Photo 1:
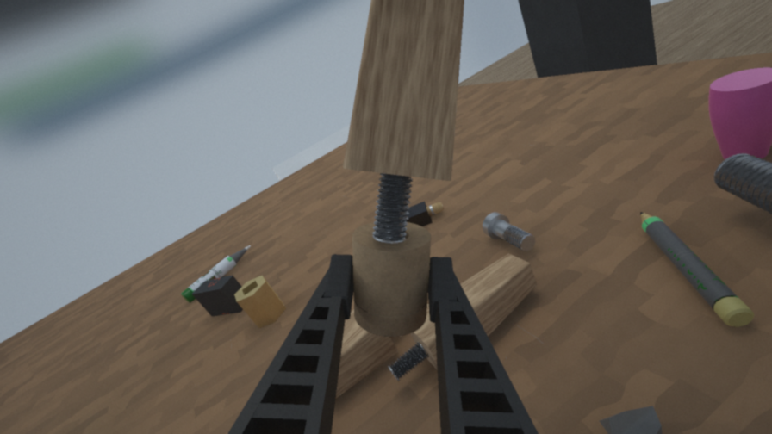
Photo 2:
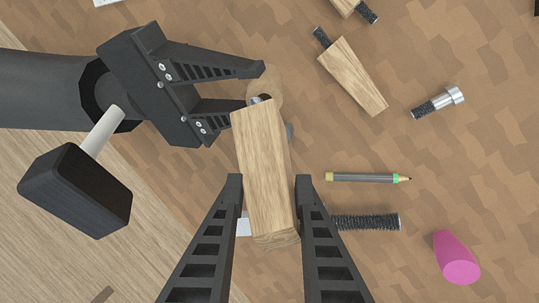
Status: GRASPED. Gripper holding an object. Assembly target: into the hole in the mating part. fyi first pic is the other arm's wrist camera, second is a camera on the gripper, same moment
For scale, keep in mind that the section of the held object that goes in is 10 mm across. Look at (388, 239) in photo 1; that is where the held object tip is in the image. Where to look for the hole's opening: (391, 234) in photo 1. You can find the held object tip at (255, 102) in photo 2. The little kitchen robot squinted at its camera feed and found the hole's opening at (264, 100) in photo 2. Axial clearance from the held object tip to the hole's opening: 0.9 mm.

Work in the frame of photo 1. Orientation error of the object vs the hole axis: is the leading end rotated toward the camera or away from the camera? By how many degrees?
Toward, 7°

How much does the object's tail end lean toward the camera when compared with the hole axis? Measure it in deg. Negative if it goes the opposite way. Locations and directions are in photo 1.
-7

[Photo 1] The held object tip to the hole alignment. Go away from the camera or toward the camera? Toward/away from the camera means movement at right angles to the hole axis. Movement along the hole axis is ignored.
Away

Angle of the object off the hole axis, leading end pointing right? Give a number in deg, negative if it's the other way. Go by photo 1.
-6
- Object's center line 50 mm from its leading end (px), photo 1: (410, 57)
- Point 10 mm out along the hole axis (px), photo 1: (392, 203)
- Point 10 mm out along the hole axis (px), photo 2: (263, 109)
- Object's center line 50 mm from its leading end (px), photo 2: (265, 159)
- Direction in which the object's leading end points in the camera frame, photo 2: [-0.13, -0.73, 0.67]
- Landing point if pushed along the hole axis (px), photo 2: (255, 101)
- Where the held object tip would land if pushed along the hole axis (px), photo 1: (388, 241)

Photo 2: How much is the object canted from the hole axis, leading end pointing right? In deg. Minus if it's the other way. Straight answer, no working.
-9

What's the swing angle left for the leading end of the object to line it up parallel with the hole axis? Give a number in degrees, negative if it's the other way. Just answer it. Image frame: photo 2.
-9
